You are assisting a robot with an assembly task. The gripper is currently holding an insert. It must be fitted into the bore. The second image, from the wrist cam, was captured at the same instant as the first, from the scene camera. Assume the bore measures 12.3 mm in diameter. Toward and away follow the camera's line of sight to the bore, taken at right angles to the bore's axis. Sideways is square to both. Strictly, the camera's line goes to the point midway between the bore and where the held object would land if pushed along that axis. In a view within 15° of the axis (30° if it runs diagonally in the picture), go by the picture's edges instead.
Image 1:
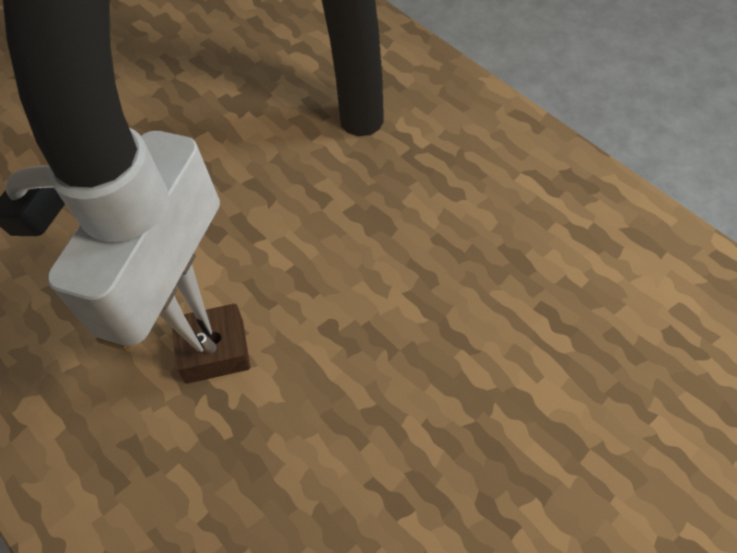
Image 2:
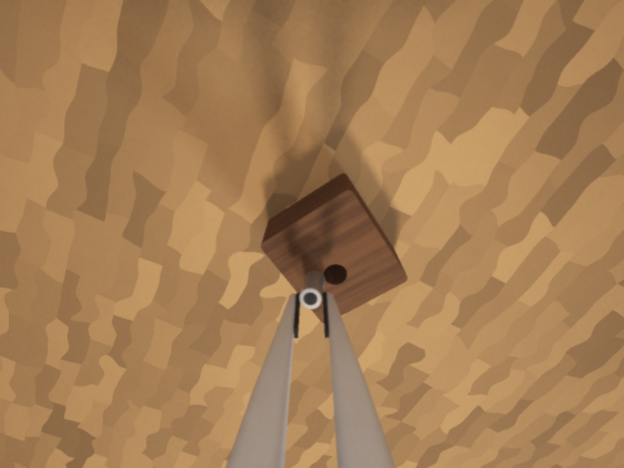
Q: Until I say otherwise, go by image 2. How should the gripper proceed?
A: Swing the insert's rear end 5 deg right and 10 deg farther from the camera, pivoting on its leading end. Shift the insert 10.6 mm right and 1.5 mm closer to the camera. Then slide it straight in.
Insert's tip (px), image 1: (210, 348)
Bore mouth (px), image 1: (214, 338)
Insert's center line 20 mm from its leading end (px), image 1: (201, 339)
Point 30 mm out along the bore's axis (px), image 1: (206, 322)
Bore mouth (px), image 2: (335, 274)
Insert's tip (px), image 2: (315, 279)
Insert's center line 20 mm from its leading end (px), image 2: (310, 297)
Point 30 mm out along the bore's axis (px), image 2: (339, 310)
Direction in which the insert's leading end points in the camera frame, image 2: [0.10, -0.26, 0.96]
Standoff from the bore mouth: 1.5 mm
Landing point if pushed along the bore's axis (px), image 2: (315, 278)
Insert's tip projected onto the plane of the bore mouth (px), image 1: (211, 349)
